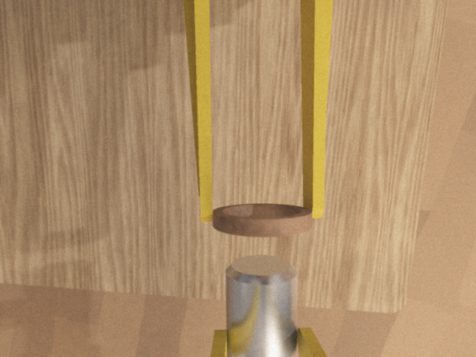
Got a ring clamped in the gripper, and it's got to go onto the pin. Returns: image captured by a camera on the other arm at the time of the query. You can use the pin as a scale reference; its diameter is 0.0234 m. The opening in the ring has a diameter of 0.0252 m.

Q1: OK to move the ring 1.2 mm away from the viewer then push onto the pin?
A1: Yes. It's already straight, so go ahead.
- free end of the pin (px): (260, 264)
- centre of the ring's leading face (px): (261, 225)
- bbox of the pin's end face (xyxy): [231, 254, 290, 275]
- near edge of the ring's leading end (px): (261, 237)
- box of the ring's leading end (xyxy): [212, 216, 312, 237]
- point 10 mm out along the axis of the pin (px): (260, 233)
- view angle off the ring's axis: 78°
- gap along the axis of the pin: 13.2 mm
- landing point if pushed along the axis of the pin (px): (262, 265)
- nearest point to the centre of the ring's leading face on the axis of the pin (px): (260, 224)
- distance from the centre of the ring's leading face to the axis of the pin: 1.3 mm
